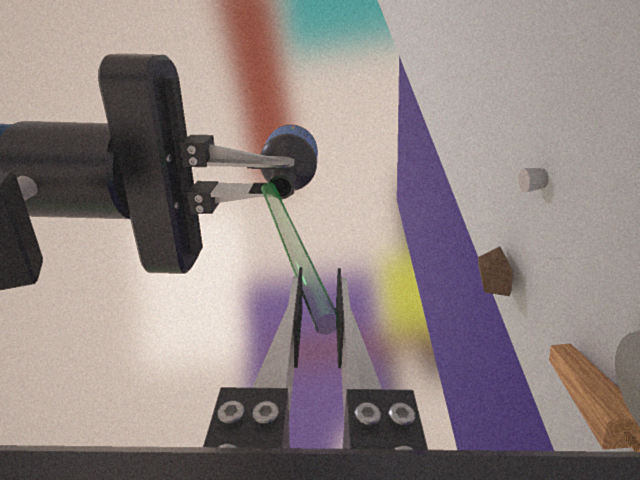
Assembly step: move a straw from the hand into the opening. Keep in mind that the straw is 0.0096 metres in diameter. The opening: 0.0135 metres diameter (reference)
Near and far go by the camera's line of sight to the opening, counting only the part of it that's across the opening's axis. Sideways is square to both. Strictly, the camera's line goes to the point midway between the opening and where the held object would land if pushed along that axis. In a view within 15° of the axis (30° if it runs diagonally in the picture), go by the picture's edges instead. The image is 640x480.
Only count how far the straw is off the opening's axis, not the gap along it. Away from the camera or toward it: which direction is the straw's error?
Away from the camera.
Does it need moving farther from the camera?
No.
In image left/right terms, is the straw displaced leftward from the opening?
Yes
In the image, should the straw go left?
No
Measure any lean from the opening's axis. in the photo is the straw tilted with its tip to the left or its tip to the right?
left
